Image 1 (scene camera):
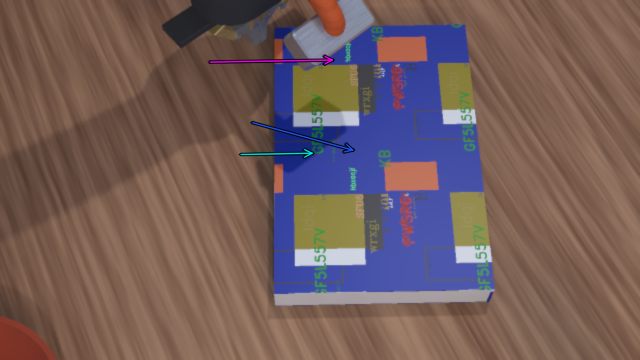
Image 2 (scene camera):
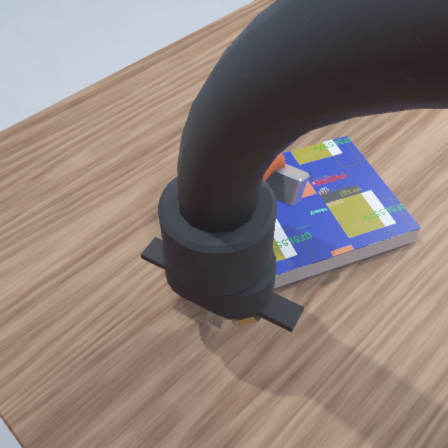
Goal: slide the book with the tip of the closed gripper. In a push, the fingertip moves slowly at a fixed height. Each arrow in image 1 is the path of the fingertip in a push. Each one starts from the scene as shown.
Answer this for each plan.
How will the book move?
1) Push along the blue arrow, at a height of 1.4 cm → It slides along with almost no turn.
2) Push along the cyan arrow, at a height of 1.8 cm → It slides along with almost no turn.
